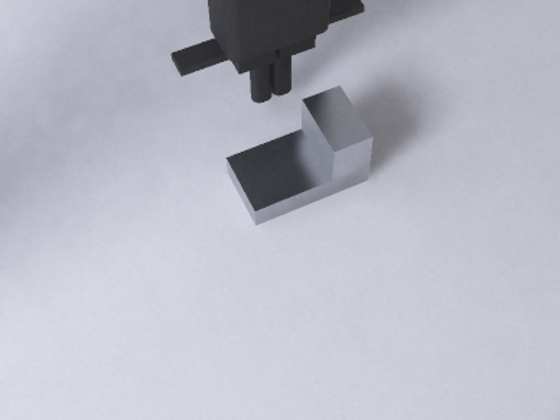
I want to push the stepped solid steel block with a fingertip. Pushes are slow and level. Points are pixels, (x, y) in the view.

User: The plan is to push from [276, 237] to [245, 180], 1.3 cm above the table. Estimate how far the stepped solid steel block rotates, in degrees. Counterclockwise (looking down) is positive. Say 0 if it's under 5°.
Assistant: -30
